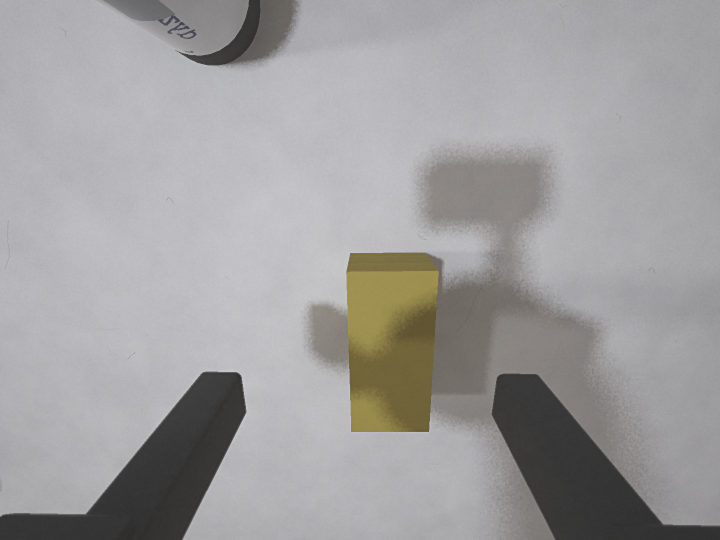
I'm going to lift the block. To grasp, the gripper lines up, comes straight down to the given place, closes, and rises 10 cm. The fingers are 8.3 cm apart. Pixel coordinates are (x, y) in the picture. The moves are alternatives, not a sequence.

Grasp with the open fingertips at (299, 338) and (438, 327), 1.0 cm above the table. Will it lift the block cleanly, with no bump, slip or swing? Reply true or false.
true

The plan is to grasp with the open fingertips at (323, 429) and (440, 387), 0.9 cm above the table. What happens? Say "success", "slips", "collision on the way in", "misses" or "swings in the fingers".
slips

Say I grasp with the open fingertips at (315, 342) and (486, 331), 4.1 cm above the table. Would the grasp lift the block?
No

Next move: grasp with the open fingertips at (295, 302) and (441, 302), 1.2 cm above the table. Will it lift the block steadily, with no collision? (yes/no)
yes

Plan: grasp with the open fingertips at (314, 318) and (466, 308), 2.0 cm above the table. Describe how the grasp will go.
It's held firmly, and lifts cleanly.

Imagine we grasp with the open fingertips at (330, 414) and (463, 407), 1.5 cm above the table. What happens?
It's held firmly, and lifts cleanly.

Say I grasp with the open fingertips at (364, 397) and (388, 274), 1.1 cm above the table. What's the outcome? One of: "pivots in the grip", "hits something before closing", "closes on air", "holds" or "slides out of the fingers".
hits something before closing

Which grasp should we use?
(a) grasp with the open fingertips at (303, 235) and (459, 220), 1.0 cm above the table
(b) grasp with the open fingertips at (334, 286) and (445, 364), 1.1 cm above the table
(b)

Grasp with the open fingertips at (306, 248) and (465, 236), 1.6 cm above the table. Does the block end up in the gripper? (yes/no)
no

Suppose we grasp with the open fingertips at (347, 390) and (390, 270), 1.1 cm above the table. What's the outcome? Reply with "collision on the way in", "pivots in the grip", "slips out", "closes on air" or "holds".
collision on the way in

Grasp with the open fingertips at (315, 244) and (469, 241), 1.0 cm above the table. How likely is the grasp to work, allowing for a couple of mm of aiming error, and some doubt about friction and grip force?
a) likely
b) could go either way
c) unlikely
b
